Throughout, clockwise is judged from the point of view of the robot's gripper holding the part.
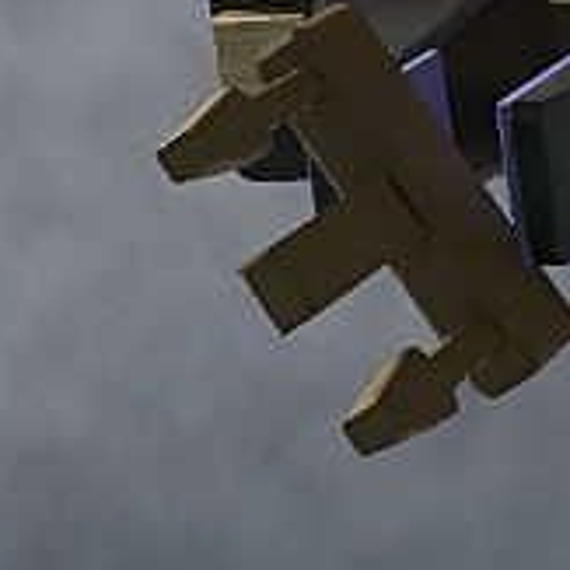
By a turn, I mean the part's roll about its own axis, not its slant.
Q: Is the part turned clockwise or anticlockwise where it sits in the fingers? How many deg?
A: clockwise, 30 degrees
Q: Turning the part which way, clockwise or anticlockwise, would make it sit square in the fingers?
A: anticlockwise
